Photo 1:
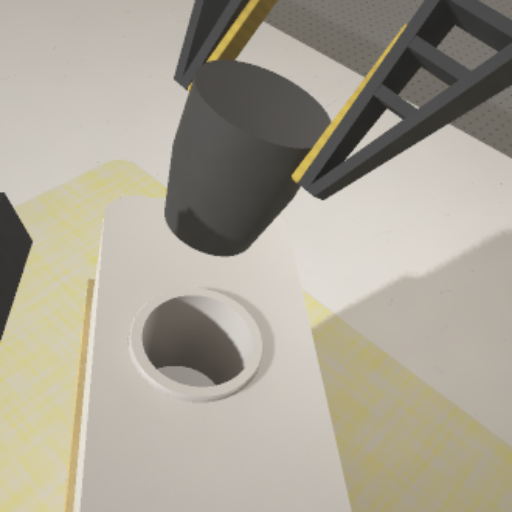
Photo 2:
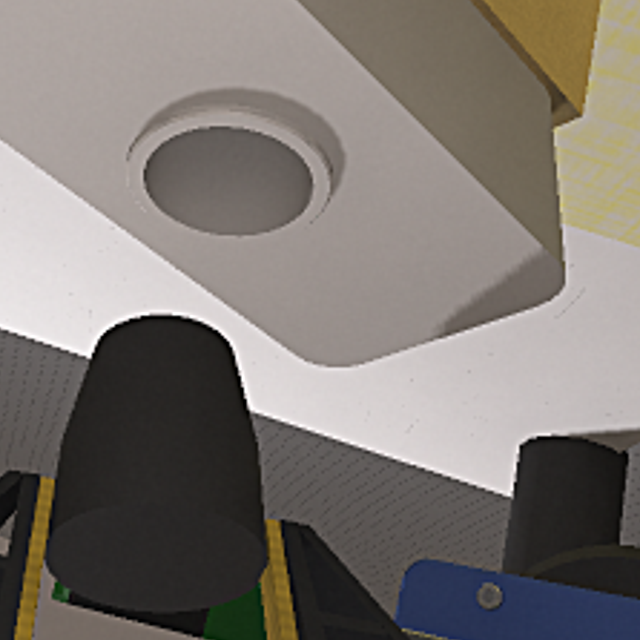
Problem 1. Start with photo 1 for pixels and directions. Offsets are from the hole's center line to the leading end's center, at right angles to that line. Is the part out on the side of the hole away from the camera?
Yes
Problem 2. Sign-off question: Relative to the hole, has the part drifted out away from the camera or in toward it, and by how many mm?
Out away from the camera, 3.6 mm
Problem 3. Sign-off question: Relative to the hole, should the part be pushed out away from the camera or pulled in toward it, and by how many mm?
In toward the camera, 3.6 mm
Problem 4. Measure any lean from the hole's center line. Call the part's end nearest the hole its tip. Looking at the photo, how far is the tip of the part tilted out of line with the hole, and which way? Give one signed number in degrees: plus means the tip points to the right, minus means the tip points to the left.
-7°
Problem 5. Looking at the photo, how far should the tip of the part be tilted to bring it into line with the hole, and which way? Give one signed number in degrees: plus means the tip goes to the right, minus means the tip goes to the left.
7°
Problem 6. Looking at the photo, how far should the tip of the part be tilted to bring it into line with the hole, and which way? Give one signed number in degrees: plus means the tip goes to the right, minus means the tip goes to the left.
7°
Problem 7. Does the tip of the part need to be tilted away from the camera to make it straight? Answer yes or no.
yes
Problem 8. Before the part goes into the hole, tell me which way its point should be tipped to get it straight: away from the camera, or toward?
Away
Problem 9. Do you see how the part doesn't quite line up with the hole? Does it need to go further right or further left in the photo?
It needs to go further right.
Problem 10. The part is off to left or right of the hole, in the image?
Left
